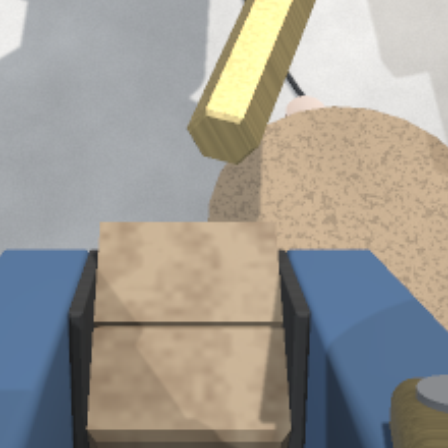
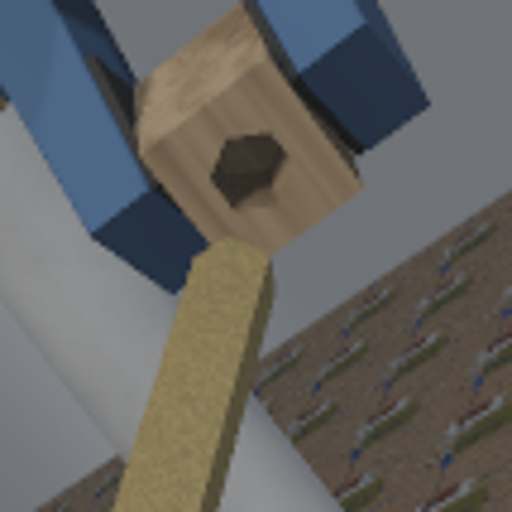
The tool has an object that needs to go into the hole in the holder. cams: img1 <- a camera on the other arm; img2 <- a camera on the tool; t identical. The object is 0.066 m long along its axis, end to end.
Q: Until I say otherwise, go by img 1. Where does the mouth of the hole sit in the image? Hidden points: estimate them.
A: [187, 277]

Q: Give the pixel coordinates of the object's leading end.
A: [221, 140]

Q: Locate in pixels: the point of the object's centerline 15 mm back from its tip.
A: [254, 62]

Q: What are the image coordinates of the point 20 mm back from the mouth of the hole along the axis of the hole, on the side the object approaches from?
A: [186, 144]

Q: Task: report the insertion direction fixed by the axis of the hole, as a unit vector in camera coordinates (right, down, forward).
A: [0.00, 0.82, -0.58]

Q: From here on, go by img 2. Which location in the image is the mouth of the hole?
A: [252, 172]

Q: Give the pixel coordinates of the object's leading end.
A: [236, 271]

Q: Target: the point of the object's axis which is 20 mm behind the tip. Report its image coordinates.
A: [199, 394]

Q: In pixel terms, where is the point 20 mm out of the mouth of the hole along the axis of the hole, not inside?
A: [268, 244]

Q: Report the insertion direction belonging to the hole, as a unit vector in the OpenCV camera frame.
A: [-0.02, -0.58, 0.81]

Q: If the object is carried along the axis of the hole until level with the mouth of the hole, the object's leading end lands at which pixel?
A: [222, 195]

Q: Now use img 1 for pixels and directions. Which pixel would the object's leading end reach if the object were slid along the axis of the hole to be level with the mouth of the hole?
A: [225, 277]

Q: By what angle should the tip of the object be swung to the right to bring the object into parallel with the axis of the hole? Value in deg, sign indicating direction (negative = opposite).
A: +18

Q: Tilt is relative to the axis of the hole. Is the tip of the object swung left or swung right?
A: It's swung left.

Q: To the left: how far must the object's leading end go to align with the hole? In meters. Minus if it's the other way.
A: +0.0042

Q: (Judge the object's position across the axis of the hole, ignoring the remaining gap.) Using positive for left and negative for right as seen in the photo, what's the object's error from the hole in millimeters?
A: -4.2 mm

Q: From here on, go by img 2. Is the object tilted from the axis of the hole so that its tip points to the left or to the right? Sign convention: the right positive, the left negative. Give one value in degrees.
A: +16

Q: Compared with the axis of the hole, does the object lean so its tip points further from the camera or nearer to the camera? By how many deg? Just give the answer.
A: 9° nearer

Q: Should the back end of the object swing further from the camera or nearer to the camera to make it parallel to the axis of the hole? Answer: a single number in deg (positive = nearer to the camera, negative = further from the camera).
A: +9
